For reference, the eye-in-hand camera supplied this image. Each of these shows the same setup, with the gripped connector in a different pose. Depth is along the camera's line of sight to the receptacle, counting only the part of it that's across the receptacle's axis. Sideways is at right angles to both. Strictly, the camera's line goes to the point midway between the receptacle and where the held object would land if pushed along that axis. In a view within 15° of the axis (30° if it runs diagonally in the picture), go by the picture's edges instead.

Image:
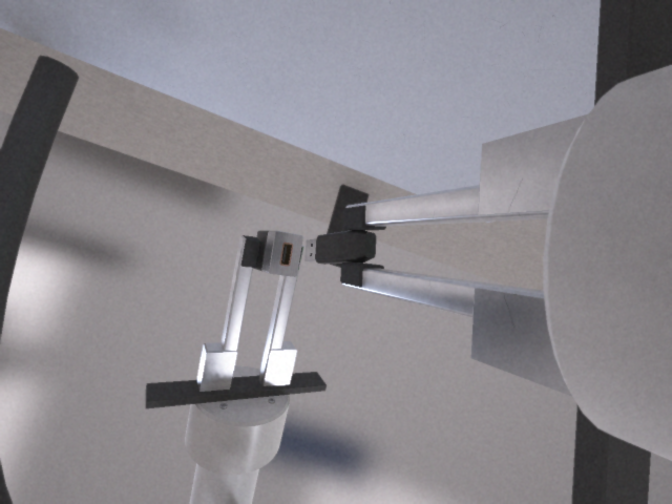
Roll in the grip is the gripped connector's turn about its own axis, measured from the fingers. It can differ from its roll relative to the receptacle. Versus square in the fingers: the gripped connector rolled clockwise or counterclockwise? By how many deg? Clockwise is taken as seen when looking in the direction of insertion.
7 degrees clockwise

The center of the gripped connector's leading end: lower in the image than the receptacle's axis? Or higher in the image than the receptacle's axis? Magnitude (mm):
4 mm higher

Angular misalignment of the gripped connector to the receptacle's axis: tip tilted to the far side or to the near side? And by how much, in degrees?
11 degrees to the near side

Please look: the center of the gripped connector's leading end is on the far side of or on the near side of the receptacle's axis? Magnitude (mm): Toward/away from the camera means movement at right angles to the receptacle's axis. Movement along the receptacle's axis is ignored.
4 mm to the far side

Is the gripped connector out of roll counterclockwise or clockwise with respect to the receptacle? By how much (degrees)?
1 degree counterclockwise

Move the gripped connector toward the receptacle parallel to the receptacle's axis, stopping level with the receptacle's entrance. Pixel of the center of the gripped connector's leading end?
(293, 249)

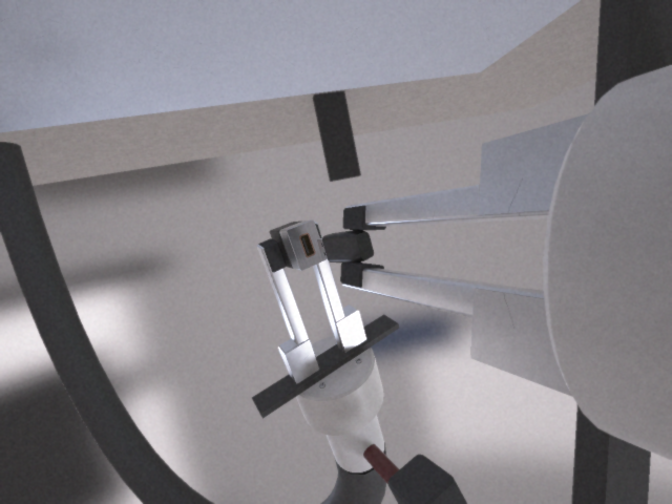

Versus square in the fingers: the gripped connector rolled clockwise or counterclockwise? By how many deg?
18 degrees counterclockwise

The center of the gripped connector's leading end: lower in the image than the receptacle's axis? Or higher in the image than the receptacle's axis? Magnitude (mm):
1 mm lower

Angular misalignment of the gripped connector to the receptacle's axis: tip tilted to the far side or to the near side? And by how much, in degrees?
1 degree to the far side

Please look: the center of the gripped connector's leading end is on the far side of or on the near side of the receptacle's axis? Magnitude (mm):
6 mm to the far side

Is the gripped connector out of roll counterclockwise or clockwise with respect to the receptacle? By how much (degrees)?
5 degrees clockwise

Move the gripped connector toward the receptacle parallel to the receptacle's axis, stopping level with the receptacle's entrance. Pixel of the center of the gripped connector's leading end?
(315, 247)

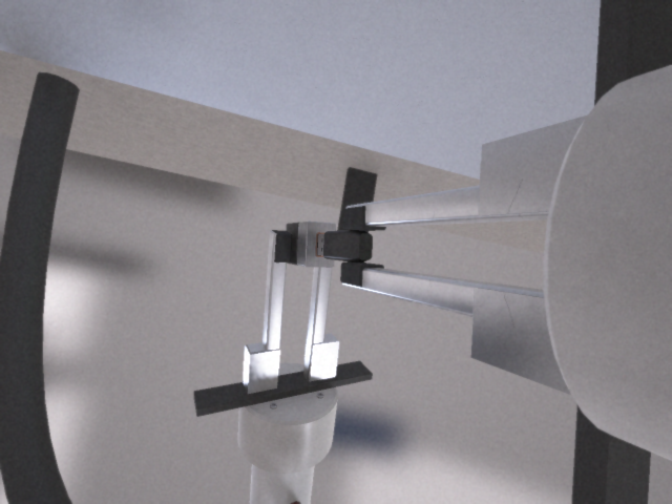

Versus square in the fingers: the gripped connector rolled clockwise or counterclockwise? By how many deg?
0 degrees

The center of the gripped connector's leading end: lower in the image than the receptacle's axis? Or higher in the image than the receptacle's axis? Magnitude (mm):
0 mm

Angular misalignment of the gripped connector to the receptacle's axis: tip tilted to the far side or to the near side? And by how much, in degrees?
0 degrees

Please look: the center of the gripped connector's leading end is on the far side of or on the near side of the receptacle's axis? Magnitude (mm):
0 mm

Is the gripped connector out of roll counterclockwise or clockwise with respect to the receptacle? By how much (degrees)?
0 degrees

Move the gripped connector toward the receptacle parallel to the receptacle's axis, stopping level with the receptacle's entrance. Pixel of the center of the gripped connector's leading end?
(321, 244)

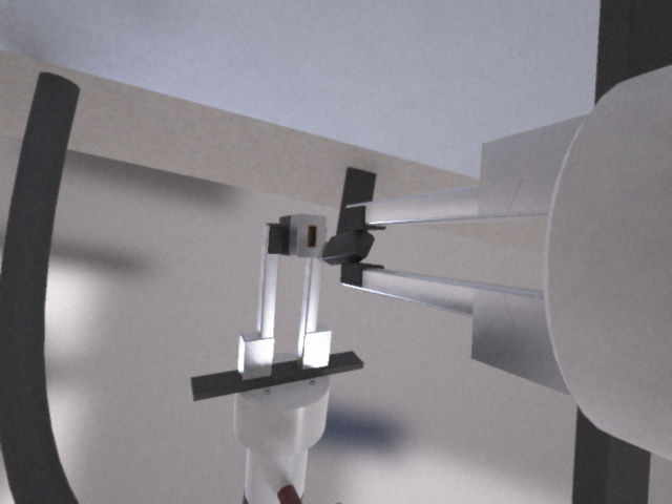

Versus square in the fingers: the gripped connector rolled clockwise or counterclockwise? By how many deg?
27 degrees clockwise

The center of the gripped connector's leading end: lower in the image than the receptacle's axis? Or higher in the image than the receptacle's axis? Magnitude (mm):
9 mm lower

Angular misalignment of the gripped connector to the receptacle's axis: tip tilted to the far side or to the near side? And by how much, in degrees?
3 degrees to the far side

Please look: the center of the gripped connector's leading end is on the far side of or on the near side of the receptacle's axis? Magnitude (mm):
3 mm to the far side

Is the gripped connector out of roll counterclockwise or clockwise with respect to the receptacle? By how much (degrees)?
28 degrees clockwise

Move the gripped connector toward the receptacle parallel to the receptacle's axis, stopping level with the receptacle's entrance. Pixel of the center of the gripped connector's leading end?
(315, 251)

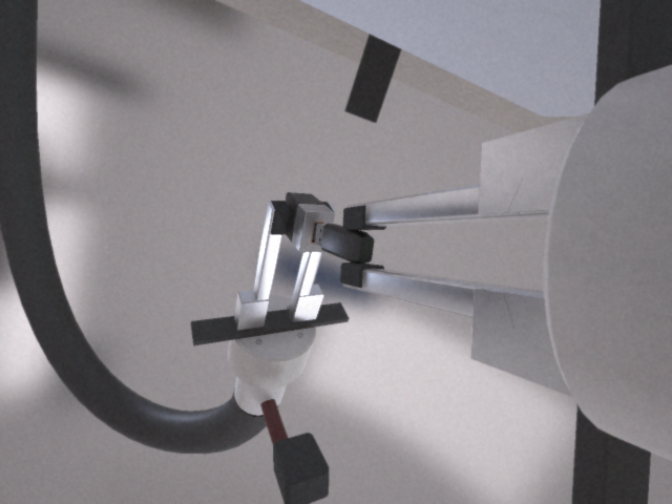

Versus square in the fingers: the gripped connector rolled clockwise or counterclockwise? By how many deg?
1 degree counterclockwise

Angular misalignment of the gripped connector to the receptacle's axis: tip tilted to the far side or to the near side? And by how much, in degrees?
8 degrees to the far side

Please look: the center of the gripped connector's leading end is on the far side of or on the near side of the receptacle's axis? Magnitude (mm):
2 mm to the near side

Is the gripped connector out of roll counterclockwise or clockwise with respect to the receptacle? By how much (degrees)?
2 degrees clockwise

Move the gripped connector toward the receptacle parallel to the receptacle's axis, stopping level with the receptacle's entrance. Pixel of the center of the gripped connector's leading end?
(316, 230)

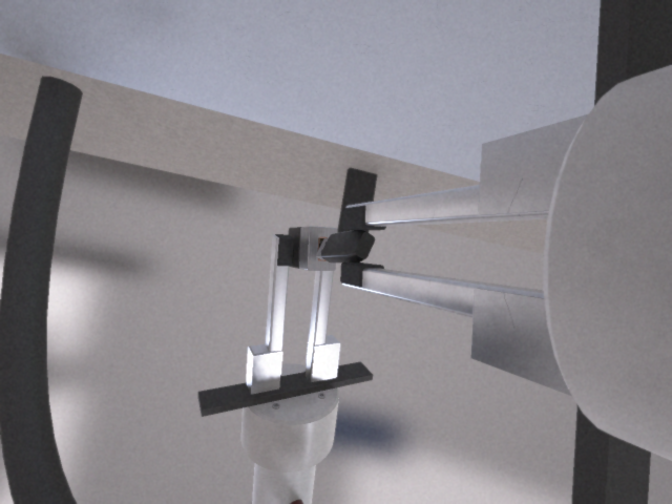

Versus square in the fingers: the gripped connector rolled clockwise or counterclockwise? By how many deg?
27 degrees clockwise

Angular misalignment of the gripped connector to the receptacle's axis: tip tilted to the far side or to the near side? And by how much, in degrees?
2 degrees to the far side

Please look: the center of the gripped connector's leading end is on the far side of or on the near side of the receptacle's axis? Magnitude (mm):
2 mm to the near side

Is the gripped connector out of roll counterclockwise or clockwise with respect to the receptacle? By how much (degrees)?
27 degrees clockwise

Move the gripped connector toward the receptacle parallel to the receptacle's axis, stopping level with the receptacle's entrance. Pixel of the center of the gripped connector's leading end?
(319, 248)

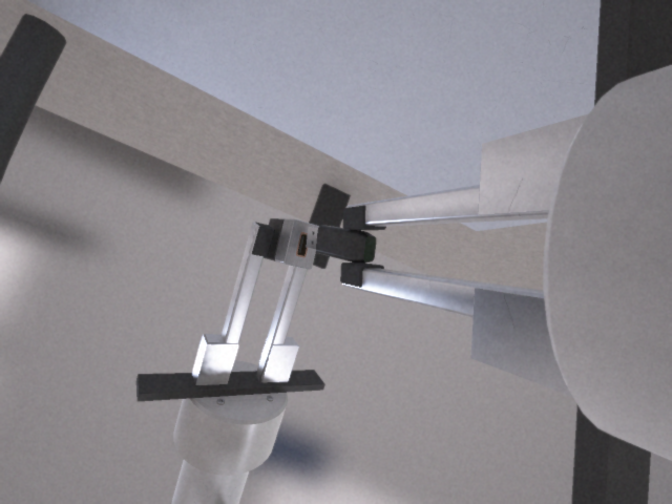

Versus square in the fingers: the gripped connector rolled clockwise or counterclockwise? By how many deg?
1 degree counterclockwise

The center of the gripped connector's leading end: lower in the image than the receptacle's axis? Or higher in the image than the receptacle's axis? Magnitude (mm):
5 mm higher

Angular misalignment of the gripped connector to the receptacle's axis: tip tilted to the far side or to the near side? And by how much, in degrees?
7 degrees to the near side

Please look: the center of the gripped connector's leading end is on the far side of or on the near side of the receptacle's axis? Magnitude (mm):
0 mm

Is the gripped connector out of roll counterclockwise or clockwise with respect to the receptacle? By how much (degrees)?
11 degrees counterclockwise

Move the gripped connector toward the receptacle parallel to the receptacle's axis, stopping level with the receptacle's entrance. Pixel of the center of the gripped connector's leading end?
(305, 236)

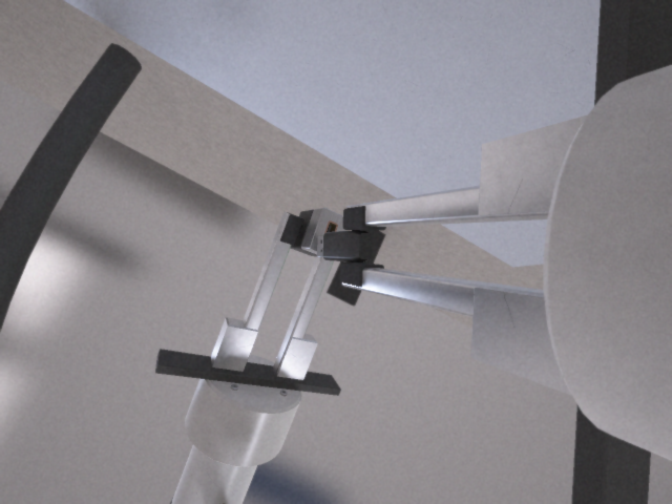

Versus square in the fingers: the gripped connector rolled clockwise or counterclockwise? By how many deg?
0 degrees

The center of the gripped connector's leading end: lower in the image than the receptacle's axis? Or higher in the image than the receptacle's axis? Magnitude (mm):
8 mm lower

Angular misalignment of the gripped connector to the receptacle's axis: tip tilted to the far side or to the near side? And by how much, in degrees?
1 degree to the near side

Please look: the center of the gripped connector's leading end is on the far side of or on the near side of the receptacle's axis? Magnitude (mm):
7 mm to the near side

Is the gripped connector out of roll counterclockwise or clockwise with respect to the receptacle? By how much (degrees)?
18 degrees counterclockwise

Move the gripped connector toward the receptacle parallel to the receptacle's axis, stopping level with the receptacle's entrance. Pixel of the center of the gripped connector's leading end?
(319, 246)
